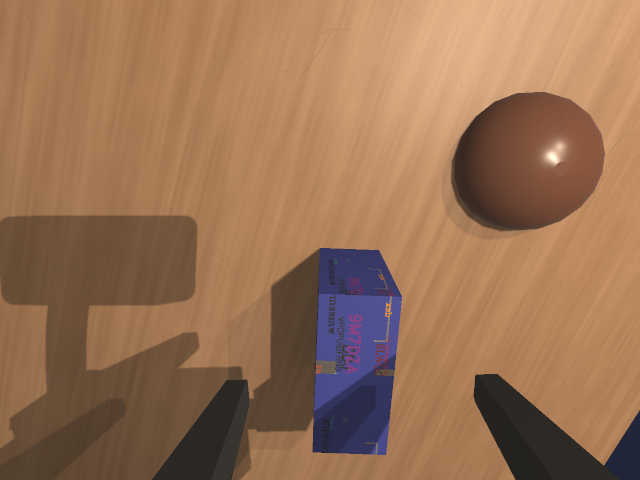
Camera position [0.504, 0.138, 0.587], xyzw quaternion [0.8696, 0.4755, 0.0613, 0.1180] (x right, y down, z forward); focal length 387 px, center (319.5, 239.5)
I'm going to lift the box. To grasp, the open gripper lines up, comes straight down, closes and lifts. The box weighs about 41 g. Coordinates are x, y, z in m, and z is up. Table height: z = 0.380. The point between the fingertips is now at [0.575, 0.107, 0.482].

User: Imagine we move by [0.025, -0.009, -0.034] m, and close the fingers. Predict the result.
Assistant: The fingers miss it, and close on air.

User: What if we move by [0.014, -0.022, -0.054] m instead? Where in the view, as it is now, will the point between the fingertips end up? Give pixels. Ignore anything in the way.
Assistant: [324, 358]

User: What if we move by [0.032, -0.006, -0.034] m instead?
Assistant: [380, 397]
